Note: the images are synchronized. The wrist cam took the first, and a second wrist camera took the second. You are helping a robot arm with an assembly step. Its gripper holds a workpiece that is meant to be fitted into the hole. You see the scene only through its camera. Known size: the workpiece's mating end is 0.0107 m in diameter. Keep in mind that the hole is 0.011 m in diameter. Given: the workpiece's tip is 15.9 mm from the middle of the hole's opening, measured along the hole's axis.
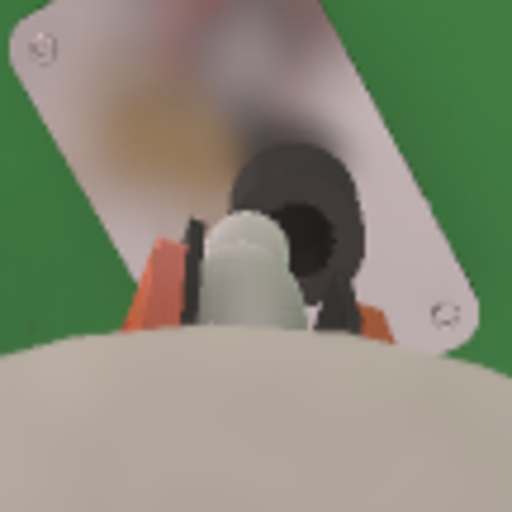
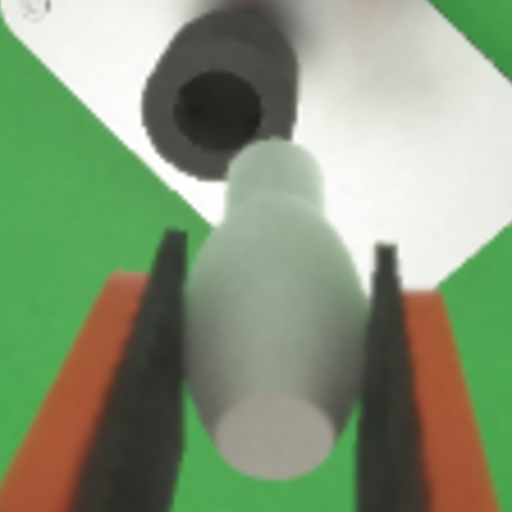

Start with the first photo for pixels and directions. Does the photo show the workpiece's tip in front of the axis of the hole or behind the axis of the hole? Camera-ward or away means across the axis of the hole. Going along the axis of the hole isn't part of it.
In front
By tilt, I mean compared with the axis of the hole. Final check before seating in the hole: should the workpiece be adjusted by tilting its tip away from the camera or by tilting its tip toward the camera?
It should be adjusted by tilting its tip 4° toward the camera.
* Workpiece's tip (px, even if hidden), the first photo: (247, 250)
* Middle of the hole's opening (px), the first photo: (296, 241)
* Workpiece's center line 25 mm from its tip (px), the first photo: (237, 320)
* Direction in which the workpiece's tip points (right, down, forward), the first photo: [0.05, -0.12, 0.99]
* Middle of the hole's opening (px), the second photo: (217, 112)
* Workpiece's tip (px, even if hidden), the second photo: (275, 180)
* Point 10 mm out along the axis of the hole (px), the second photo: (208, 139)
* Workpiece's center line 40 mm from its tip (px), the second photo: (274, 397)
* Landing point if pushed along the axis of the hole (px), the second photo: (281, 133)
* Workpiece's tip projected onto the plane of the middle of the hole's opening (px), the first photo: (248, 208)
